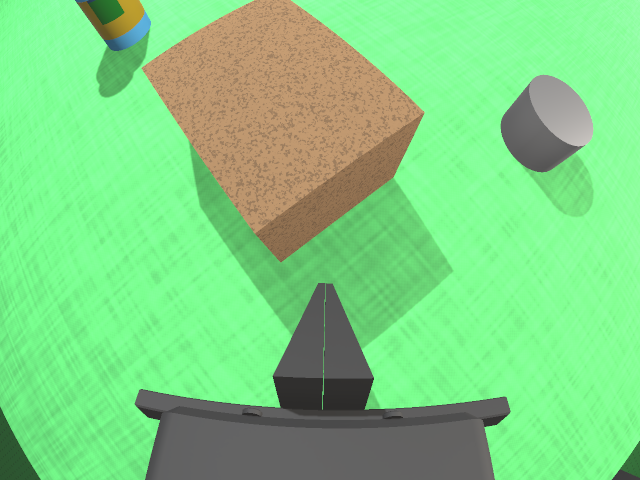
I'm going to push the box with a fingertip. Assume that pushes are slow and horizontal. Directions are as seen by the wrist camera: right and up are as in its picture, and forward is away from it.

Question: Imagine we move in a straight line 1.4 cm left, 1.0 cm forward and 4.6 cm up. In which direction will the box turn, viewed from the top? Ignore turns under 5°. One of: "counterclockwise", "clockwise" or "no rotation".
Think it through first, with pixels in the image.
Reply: The push goes from [325, 297] to [289, 173].
In the image, it goes mostly up.
The center of mass is at [275, 120]. Projected to the push's height, it's at [270, 100].
The push's line passes through the center of mass.
Pushing up, through the center of mass, slides it with almost no turn.
Answer: no rotation
